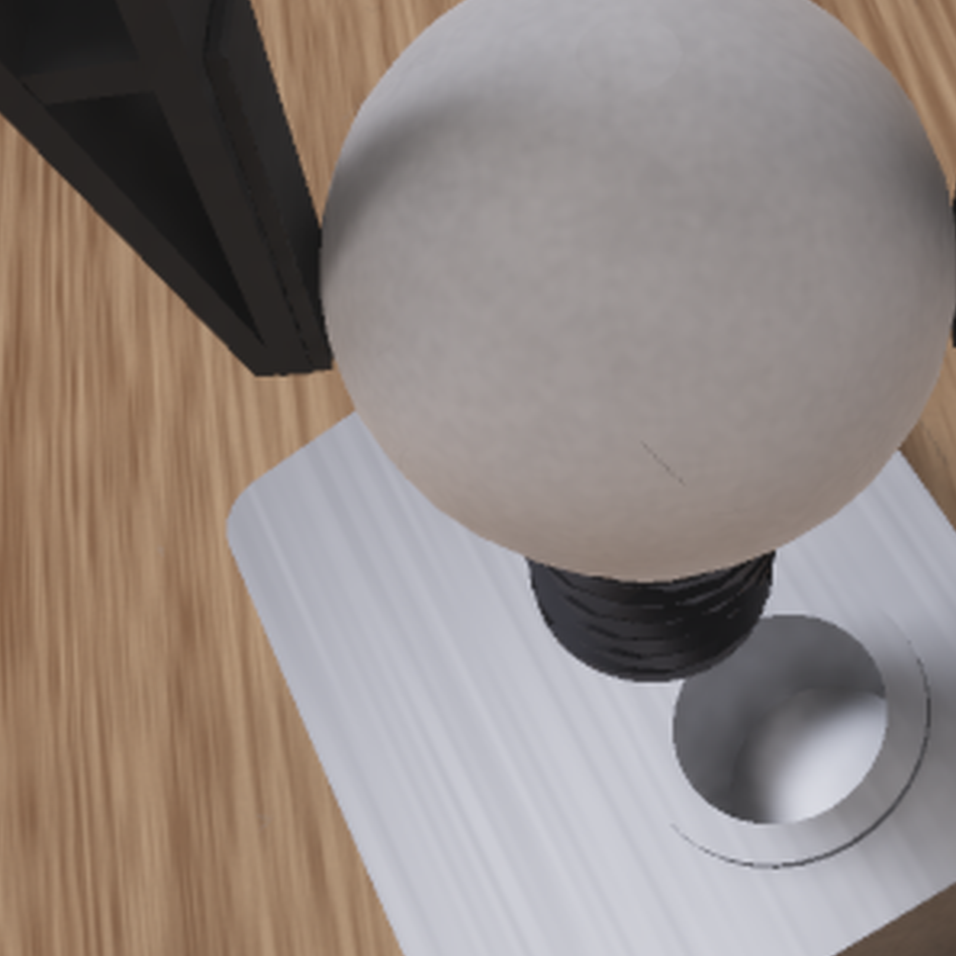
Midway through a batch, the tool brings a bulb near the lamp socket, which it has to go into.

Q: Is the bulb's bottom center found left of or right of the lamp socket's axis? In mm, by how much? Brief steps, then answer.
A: Bottom at x=651, y=576, lamp socket at x=778, y=717
Gap along the axis ≈ 23.7 mm
Pushed straight in, it lands at x=746, y=692
Its miss has a component of 30.5 px left
Scale that way ≈ 12.02 px/mm
Offset = 30.5 / 12.02 = 2.5 mm
Answer: 2.5 mm left
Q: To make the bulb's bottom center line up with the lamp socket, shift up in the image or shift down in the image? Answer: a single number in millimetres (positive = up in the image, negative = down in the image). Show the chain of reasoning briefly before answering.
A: Bottom at x=651, y=576, lamp socket at x=778, y=717
Gap along the axis ≈ 23.7 mm
Pushed straight in, it lands at x=746, y=692
Its miss has a component of 28.5 px up in the image
Scale that way ≈ 11.58 px/mm
Offset = 28.5 / 11.58 = 2.5 mm
Answer: -2.5
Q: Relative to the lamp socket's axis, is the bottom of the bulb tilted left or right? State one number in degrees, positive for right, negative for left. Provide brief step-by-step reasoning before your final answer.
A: Bottom at x=651, y=576
50 mm back along its center line: x=630, y=87
If it were straight, that would be at x=287, y=145
The difference has a component of 332.3 px right
At about 21.35 px/mm, that's 332.3 / 21.35 = 15.6 mm
Its rear end leans asin(15.6 / 50) = 18° that way, so its bottom points left
Answer: -18
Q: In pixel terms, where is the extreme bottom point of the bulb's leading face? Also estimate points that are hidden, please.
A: x=654, y=679
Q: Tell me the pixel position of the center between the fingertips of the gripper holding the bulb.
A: x=641, y=310
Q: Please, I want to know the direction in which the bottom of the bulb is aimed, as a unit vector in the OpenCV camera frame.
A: [0.08, 0.30, 0.95]
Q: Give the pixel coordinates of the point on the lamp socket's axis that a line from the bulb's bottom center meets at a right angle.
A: x=687, y=602
